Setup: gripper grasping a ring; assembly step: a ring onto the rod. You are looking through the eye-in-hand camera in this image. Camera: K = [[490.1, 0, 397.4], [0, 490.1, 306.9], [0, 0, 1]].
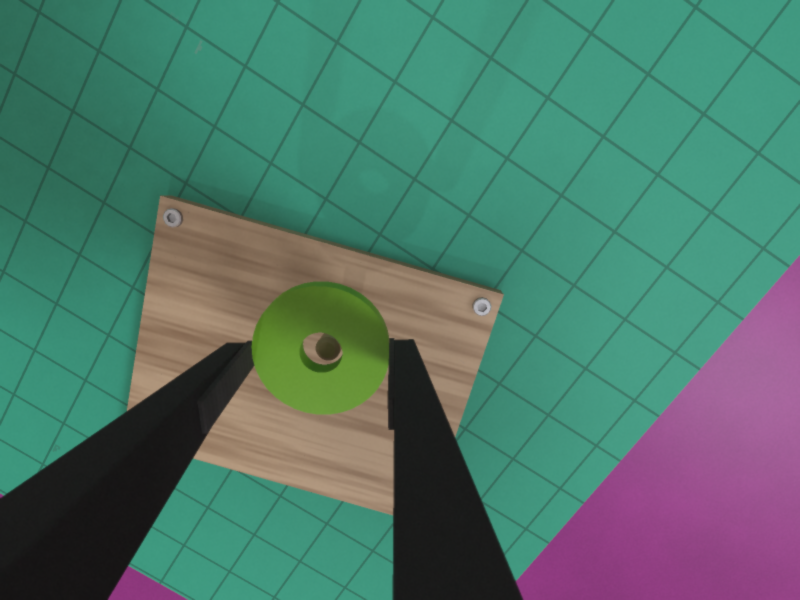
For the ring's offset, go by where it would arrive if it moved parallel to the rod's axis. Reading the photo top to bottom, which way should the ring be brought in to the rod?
Toward the bottom
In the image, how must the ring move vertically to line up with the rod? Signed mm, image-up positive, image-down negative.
-2.4 mm
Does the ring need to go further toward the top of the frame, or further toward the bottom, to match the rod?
Further toward the bottom
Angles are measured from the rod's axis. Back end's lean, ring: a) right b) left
a
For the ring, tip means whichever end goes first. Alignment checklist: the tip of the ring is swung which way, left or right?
left
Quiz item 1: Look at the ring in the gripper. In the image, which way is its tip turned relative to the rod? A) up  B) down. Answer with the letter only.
A
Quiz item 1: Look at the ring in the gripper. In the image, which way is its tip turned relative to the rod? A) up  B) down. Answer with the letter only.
A
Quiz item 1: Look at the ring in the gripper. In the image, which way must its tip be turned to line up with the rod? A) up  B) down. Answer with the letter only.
B
